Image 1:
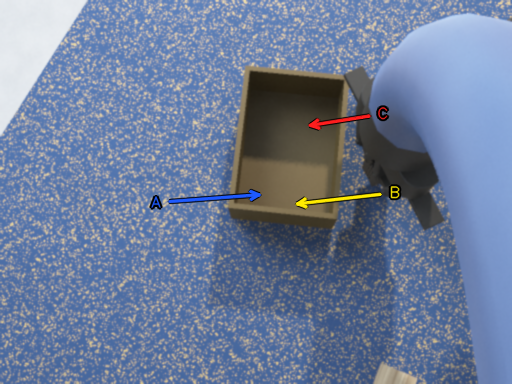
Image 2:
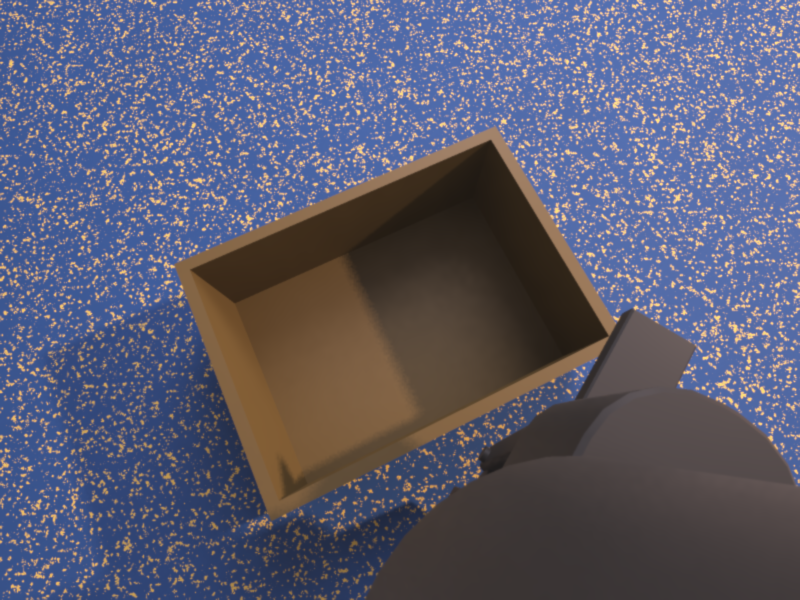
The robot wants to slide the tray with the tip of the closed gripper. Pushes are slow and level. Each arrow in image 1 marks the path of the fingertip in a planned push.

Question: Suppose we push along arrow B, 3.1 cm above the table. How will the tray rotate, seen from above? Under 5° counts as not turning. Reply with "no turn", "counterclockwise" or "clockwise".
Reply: clockwise
